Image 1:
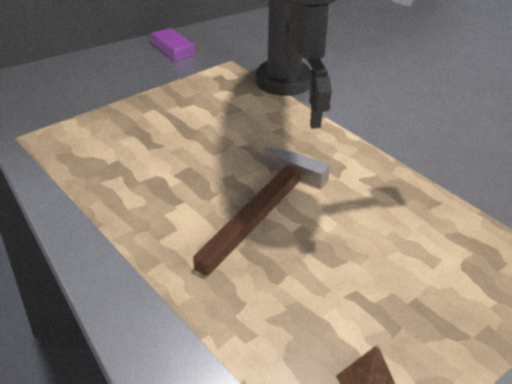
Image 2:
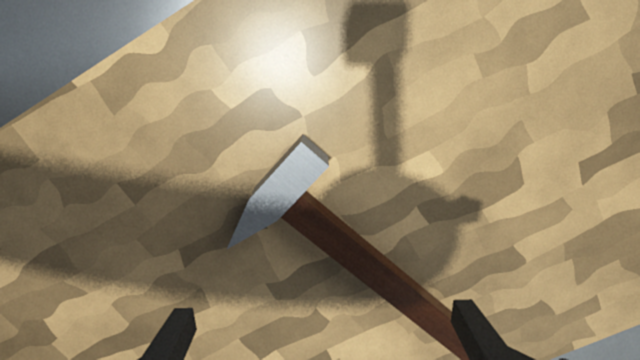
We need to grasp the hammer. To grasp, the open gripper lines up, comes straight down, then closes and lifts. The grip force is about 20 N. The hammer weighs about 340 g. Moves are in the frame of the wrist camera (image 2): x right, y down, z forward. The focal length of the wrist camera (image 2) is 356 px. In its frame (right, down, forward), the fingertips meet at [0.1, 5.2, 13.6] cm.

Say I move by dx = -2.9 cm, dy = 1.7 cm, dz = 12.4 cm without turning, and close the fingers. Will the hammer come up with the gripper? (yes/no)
no

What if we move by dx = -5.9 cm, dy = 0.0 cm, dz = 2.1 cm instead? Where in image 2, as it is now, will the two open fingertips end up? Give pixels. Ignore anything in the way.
[78, 300] and [300, 293]

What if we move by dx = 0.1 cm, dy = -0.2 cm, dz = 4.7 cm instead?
[228, 279] and [419, 273]
